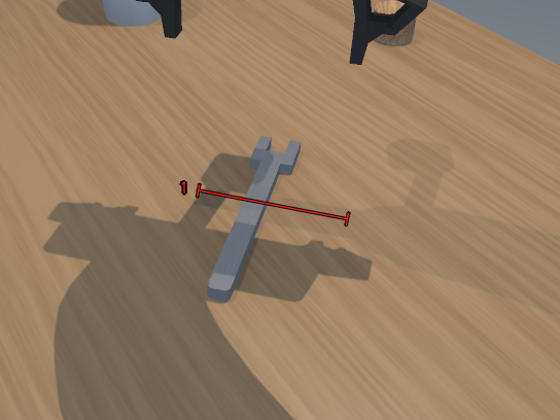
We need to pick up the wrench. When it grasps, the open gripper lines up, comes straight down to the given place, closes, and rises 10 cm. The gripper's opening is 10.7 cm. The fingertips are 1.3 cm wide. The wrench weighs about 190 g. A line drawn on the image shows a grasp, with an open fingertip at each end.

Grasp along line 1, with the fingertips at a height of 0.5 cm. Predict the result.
It's held firmly, and lifts cleanly.
